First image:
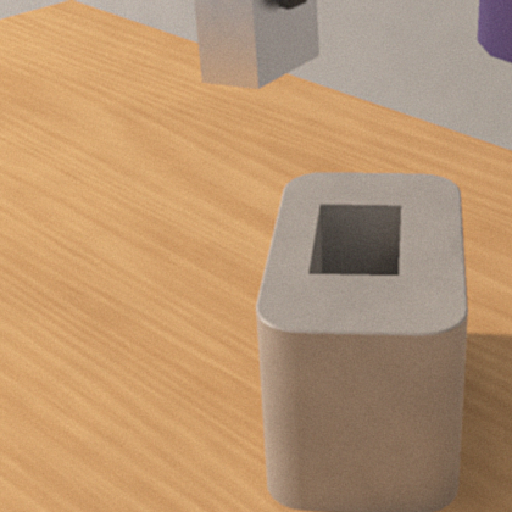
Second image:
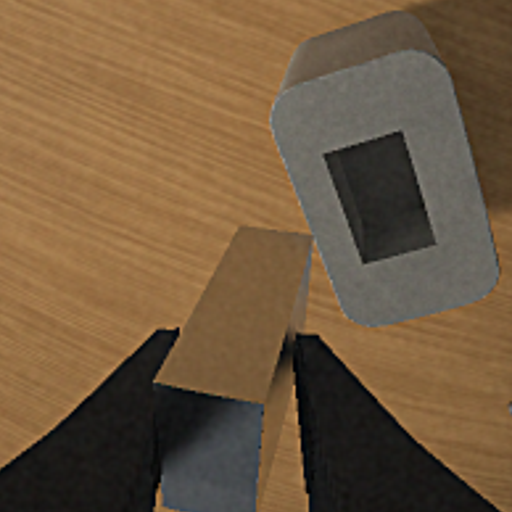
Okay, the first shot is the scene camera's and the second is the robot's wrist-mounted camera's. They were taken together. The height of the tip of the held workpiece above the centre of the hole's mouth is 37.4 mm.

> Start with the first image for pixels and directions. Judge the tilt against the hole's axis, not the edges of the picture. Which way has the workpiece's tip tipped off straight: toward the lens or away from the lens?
Toward the lens, by 5°.
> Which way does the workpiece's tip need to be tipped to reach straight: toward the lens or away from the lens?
Away from the lens, by 5°.
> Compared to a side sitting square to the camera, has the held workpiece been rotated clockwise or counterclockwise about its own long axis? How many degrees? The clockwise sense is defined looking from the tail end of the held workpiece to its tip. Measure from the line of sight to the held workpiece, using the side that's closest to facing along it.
clockwise, 31°
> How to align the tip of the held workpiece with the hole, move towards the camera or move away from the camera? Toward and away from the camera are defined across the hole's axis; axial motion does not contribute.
towards
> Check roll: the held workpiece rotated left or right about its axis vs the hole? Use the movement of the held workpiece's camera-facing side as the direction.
left
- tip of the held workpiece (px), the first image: (262, 68)
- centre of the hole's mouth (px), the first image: (357, 237)
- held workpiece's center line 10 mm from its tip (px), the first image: (259, 22)
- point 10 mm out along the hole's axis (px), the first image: (357, 198)
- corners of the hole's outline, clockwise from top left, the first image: (320, 203), (401, 205), (398, 275), (308, 273)
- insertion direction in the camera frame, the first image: [0.01, 0.85, 0.52]
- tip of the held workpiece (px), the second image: (272, 291)
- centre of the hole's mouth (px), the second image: (382, 201)
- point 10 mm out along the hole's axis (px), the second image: (383, 222)
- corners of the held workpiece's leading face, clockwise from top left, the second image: (239, 225), (313, 234), (302, 350), (235, 340)
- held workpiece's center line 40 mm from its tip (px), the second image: (216, 441)
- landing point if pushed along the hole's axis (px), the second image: (292, 199)
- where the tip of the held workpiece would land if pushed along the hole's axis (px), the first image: (270, 221)
